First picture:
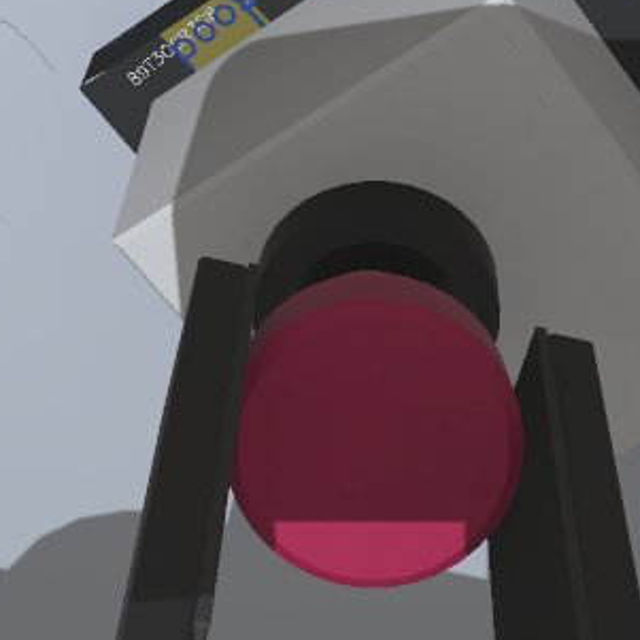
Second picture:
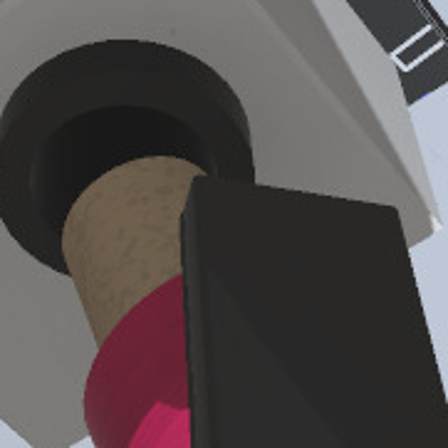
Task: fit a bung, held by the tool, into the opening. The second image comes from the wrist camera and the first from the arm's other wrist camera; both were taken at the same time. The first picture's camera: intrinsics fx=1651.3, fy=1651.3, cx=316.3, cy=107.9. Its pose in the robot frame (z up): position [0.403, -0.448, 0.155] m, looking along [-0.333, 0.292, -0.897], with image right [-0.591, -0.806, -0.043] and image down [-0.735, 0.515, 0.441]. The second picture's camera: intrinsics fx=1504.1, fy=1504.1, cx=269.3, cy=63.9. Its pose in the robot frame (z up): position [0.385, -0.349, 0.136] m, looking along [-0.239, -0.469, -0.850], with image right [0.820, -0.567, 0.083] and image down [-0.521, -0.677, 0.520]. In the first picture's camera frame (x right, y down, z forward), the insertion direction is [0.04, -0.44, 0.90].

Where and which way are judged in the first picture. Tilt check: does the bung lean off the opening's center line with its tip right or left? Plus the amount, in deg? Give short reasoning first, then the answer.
Tip at (368, 347)
20 mm back along its center line: (372, 428)
If it were straight, that would be at (364, 517)
The difference has a component of 6.3 px right
At about 15.03 px/mm, that's 6.3 / 15.03 = 0.4 mm
Its rear end leans asin(0.4 / 20) = 1° that way, so its tip points left
Answer: 1° left
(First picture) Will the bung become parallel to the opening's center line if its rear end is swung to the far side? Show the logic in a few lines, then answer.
If it were straight, the bung would be seen about 34° from end-on
It's seen about 15° from end-on
Its rear end leans 34 - 15 = 19° to the near side, so its tip points to the far side
Answer: Yes
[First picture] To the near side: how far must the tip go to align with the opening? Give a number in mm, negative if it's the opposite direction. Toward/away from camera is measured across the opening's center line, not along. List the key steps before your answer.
The first picture: tip at (368, 347), opening at (375, 318)
The second picture: tip at (141, 225), opening at (124, 184)
Let g be the gap along the axis, d the offset away from the first picture's camera, and s the offset to the right in the first picture
s ≈ -0.5 mm
In the first picture it looks 2.2 mm out along the axis: 0.55 g + 0.83 d = 2.2
In the second picture it looks 1.2 mm across the axis (right is positive): -1.0 d + 0.02 s = 1.2
Solving: g = 5.8 mm, d = -1.2 mm
Answer: -1.2
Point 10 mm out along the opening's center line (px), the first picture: (374, 391)
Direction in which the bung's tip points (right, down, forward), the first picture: [0.02, -0.13, 0.99]
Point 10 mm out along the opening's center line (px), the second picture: (124, 265)
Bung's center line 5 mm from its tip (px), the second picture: (165, 266)
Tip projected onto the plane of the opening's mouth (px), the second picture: (140, 178)
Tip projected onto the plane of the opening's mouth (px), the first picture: (369, 305)
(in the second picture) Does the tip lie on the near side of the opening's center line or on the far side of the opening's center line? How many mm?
0.5 mm to the near side
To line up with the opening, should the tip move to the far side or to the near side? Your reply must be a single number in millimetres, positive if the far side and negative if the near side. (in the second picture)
+0.5
